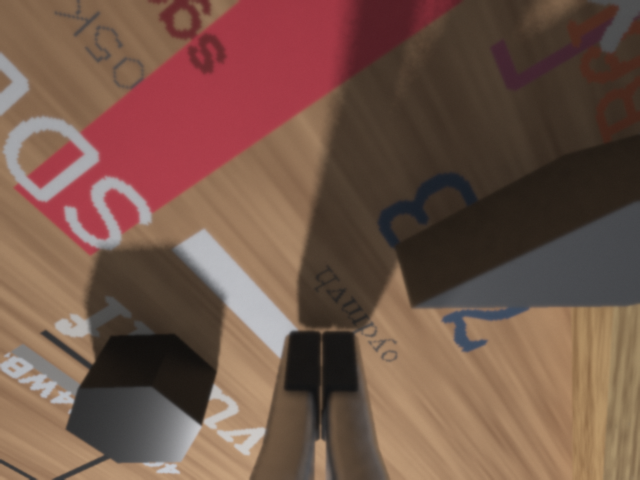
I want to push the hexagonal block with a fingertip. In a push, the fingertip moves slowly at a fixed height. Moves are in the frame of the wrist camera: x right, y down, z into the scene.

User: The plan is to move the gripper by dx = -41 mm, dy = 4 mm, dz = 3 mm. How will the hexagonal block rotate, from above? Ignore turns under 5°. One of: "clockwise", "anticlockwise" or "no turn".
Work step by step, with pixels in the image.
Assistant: The push goes from (321, 357) to (165, 370).
In the image, it goes mostly left.
The center of mass is at (145, 398).
The push's line passes above the center of mass.
Pushing left, above the center of mass, turns it counterclockwise.
Answer: anticlockwise
